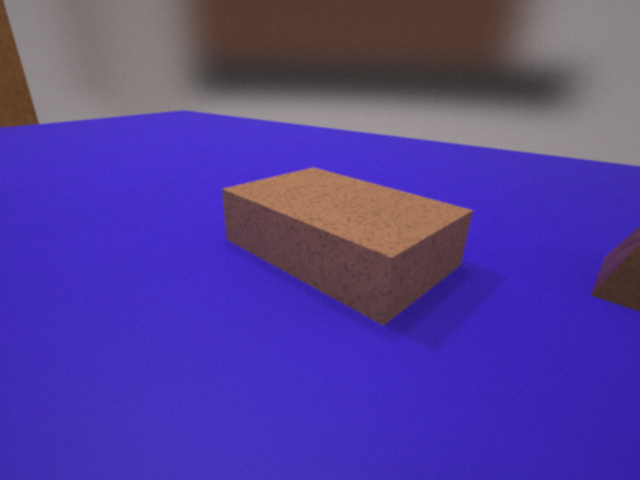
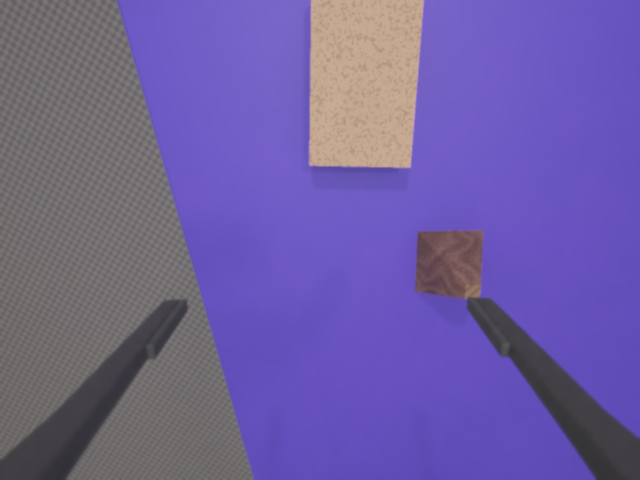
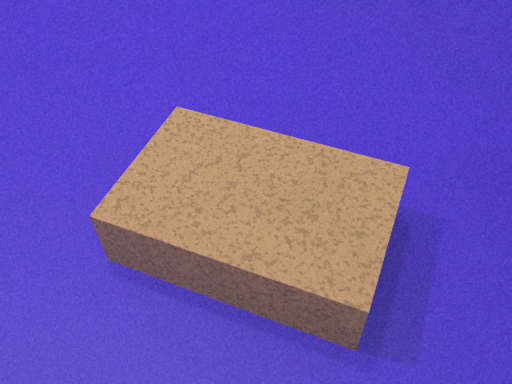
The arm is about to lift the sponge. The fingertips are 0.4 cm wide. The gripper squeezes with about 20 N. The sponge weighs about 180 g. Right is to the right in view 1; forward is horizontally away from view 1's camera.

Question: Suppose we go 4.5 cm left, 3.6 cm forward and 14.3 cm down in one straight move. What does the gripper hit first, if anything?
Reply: Nothing
